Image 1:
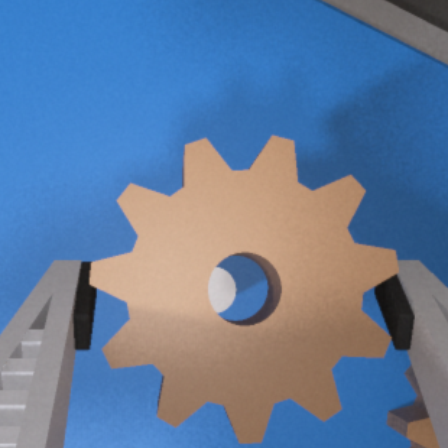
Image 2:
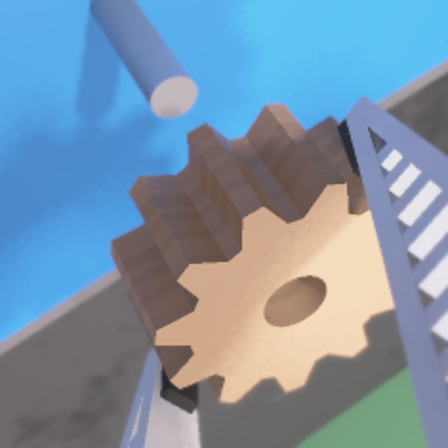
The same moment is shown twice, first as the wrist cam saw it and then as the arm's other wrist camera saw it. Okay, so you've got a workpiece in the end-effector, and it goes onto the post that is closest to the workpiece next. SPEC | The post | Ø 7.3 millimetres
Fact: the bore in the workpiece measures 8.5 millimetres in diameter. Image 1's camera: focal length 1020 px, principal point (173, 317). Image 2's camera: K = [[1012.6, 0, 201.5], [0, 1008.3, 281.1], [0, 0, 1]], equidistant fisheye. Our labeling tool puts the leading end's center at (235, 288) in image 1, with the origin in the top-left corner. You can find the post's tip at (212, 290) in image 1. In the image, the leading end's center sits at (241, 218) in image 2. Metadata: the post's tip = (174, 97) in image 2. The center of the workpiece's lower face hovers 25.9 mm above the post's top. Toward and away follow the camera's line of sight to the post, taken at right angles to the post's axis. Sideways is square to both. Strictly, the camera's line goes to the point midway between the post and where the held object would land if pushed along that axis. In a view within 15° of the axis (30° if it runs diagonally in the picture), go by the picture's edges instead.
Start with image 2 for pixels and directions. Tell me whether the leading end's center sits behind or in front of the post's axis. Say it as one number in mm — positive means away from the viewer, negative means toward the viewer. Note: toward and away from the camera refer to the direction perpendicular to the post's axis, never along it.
1.2

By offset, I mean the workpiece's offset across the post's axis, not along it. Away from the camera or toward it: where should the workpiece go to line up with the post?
Toward it

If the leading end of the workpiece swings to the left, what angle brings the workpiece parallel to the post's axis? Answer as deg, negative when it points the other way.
0

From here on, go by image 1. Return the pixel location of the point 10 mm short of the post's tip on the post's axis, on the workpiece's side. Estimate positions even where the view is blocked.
(215, 290)

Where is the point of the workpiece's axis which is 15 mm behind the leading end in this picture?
(244, 289)

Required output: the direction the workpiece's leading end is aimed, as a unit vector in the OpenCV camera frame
[-0.01, -0.04, 1.00]

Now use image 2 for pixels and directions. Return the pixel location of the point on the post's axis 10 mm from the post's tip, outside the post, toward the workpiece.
(200, 136)

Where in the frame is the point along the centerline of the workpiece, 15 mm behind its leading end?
(292, 296)

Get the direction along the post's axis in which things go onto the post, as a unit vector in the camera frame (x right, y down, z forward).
[-0.38, -0.67, 0.64]

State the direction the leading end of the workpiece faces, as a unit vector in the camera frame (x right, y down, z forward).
[-0.38, -0.67, 0.64]

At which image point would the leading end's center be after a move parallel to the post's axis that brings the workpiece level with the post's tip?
(169, 107)

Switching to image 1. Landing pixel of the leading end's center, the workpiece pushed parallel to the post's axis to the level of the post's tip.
(224, 286)
